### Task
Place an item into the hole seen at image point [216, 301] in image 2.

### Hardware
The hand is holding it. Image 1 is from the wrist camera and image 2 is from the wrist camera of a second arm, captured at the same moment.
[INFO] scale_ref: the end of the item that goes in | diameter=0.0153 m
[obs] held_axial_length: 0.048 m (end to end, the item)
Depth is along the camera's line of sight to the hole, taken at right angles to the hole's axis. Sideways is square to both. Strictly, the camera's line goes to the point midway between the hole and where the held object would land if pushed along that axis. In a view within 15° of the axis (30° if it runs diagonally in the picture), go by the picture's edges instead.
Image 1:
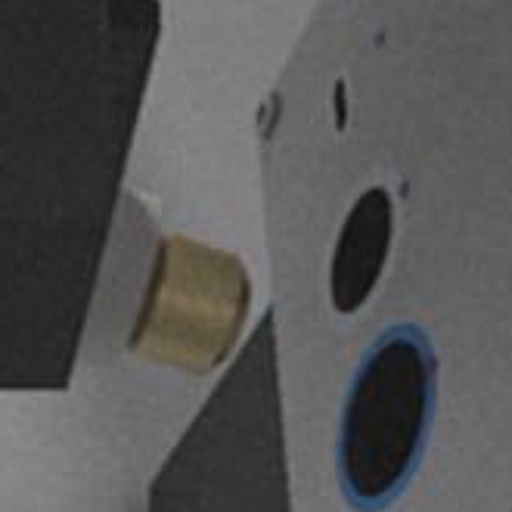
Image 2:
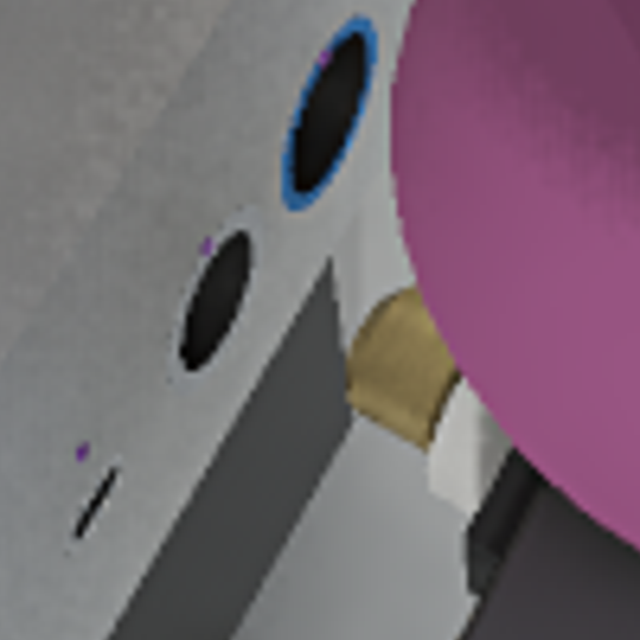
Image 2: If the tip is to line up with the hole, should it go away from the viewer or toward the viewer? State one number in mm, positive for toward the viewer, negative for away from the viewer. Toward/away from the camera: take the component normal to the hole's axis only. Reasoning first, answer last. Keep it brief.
Image 2: tip at (373, 338), hole at (216, 301)
Image 1: tip at (233, 320), hole at (360, 251)
Let g be the gap along the axis, d the offset away from image 2's camera, and s the offset downward in image 2
s ≈ -2.5 mm
In image 2 it looks 16.6 mm out along the axis: 0.95 g + 0.32 d = 16.6
In image 1 it looks 11.5 mm across the axis (down is positive): 0.96 d - 0.28 s = 11.5
Solving: g = 13.7 mm, d = 11.3 mm
So: +11.3
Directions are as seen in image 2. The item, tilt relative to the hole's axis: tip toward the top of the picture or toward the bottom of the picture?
up
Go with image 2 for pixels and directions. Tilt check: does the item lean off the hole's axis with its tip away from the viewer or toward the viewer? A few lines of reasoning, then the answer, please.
If it were straight, the item would be seen about 74° from end-on
It's seen about 71° from end-on
Its back end leans 74 - 71 = 3° toward the viewer, so its tip points away from the viewer
So: away
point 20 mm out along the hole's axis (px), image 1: (212, 215)
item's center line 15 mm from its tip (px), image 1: (122, 284)
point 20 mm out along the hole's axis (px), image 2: (391, 372)
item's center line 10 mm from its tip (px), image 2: (453, 382)
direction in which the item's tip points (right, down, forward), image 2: [-0.82, -0.43, 0.37]
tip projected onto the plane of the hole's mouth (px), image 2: (257, 291)
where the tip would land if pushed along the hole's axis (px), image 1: (331, 341)
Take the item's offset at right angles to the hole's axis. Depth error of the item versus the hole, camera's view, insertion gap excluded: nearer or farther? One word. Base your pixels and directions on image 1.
farther
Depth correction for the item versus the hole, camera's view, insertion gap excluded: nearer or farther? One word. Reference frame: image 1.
nearer
